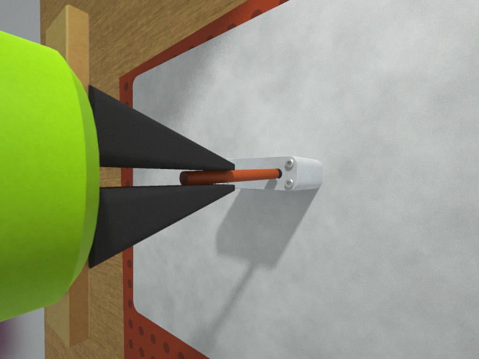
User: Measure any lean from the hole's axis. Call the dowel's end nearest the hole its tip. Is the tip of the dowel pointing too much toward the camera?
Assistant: Yes

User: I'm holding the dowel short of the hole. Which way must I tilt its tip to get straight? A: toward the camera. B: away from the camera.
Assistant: B

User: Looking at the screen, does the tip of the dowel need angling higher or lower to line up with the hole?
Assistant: Lower

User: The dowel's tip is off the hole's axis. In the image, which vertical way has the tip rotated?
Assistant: Up
